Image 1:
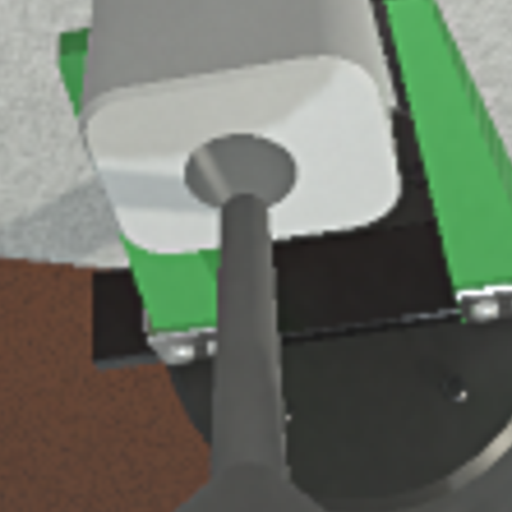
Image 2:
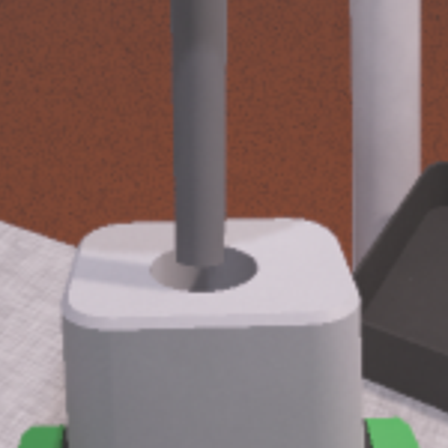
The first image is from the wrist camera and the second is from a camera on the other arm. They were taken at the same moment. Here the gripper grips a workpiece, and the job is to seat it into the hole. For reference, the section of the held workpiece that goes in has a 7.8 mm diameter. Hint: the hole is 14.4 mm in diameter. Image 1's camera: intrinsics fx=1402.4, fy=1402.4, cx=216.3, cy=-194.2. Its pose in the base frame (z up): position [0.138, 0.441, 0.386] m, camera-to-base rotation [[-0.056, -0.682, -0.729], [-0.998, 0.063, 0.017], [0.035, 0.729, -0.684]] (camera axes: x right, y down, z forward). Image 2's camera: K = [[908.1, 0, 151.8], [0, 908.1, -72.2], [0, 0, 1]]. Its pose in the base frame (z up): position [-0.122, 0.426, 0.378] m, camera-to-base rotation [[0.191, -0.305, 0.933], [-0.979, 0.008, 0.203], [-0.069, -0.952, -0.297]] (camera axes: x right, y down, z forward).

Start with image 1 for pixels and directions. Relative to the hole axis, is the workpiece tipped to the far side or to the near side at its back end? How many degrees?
11 degrees to the near side
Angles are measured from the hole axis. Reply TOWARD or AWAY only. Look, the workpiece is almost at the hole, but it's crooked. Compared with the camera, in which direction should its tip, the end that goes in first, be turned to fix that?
TOWARD
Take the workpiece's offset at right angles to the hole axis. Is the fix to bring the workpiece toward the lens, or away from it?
Toward the lens, 4.2 mm.
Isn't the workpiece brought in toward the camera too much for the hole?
No
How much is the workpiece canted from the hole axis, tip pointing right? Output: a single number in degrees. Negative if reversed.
0
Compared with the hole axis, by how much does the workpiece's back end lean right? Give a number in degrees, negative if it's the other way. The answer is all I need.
0
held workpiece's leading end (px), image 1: (244,214)
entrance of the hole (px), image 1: (240,174)
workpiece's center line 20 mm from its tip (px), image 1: (246,329)
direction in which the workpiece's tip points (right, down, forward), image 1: [0.01, -0.38, 0.93]
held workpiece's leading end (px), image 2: (200,260)
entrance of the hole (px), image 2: (203,267)
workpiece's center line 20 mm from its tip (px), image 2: (199,101)
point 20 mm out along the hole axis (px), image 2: (197,118)
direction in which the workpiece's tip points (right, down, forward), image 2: [0.00, 0.99, -0.12]
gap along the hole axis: 2.7 mm
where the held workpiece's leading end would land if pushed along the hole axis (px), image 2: (201,281)
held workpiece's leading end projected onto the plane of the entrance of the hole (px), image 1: (244,197)
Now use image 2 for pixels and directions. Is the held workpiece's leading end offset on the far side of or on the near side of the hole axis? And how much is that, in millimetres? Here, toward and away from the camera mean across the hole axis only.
4.2 mm to the near side
